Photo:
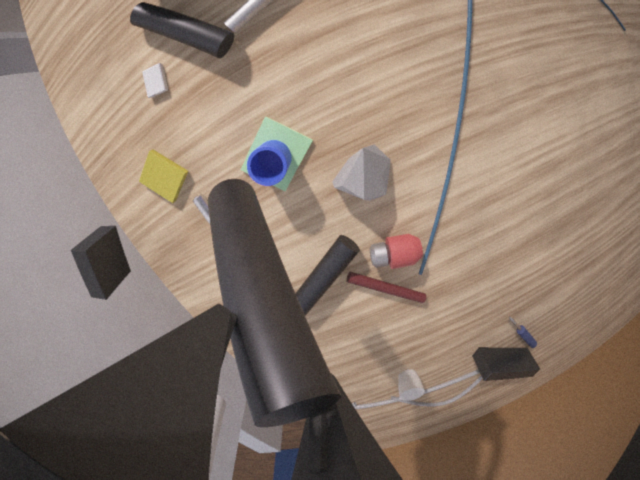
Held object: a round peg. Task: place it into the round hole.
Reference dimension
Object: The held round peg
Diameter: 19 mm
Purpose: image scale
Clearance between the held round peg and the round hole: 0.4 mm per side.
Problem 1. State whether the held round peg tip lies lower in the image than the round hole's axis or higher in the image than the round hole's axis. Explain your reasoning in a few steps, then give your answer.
Tip at (232, 200), round hole at (266, 166)
Gap along the axis ≈ 61.6 mm
Pushed straight in, it lands at (262, 164)
Its miss has a component of 2.4 px toward the top of the picture
Scale that way ≈ 1.65 px/mm
Offset = 2.4 / 1.65 = 1.5 mm
So: Higher

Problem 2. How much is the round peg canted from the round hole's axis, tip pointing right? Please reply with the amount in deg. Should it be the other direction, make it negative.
-22

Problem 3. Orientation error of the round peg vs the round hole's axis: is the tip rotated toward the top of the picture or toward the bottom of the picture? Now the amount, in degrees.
Up, 14°

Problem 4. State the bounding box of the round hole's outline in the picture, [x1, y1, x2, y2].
[250, 149, 283, 182]

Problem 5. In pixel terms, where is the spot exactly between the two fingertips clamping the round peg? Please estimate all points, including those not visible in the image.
(277, 347)

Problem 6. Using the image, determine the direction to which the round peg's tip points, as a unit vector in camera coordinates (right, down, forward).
[-0.37, -0.63, 0.68]
